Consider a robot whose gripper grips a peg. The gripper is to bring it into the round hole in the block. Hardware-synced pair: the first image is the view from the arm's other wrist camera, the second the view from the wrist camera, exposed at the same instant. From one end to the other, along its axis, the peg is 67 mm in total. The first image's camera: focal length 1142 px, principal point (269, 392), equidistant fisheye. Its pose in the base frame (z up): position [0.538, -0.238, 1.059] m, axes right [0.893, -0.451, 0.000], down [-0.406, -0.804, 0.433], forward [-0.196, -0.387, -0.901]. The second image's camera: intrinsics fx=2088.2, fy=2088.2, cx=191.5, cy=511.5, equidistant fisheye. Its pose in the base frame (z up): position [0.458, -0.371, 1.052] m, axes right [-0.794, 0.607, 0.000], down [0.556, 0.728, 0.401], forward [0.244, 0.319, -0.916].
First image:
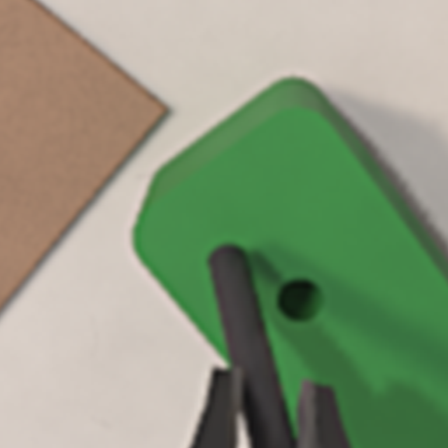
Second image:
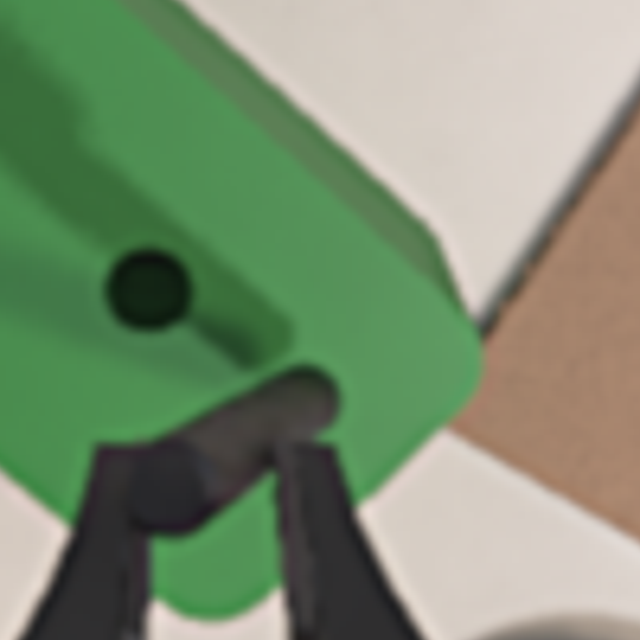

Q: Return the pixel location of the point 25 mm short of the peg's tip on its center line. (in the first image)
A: (245, 333)
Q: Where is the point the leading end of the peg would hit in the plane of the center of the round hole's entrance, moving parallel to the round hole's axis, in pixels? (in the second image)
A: (302, 372)
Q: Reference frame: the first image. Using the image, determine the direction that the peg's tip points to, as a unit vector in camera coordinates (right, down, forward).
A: [-0.17, -0.66, 0.73]
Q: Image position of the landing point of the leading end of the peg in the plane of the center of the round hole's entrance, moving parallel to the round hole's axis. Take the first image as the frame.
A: (228, 244)
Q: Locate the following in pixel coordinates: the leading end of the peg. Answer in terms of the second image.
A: (306, 399)
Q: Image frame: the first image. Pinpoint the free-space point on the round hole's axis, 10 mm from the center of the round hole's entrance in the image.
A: (301, 317)
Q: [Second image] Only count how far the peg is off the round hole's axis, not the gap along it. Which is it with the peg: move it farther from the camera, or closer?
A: Move it closer to the camera, 10.5 mm.
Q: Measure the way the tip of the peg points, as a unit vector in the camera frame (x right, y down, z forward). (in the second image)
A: [0.22, -0.16, 0.96]
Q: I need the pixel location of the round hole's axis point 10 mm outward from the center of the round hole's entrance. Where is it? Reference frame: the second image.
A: (146, 319)
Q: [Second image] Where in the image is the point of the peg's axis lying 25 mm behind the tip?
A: (264, 427)
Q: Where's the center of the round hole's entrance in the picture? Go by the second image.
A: (148, 290)
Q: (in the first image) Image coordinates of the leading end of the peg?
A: (226, 257)
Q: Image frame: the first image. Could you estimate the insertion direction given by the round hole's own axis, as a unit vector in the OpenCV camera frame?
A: [0.00, -0.43, 0.90]
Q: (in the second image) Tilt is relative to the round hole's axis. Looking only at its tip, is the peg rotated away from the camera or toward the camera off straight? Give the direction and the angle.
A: Away from the camera, 15°
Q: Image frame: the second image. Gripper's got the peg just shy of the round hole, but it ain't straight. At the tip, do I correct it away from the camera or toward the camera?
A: Toward
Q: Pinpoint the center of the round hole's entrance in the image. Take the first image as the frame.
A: (299, 300)
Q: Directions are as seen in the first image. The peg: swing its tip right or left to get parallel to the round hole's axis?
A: right
